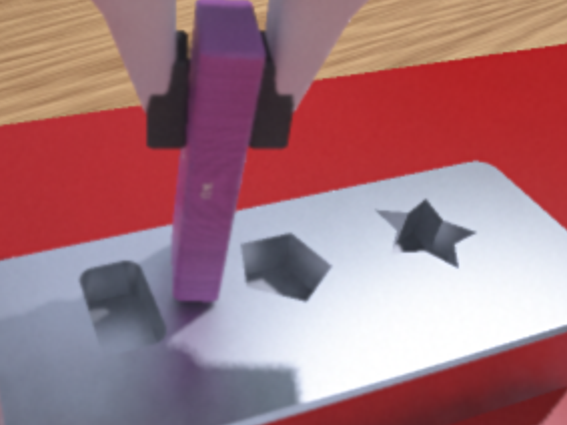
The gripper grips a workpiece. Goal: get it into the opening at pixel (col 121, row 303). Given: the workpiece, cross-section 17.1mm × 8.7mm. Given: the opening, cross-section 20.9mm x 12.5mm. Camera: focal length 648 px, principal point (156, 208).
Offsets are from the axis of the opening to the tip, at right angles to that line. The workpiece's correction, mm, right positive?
-13.5 mm
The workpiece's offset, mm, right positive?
13.5 mm
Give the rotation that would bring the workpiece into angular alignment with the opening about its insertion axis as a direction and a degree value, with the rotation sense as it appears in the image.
anticlockwise 18 deg
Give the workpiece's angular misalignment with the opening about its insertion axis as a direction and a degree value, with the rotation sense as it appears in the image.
clockwise 18 deg
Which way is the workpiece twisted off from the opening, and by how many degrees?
Clockwise, 18°
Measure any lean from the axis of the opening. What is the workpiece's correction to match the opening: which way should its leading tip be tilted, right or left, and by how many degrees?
Right, 2 degrees
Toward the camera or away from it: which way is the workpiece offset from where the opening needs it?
Away
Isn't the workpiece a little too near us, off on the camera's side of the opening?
No
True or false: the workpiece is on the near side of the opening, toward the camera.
False
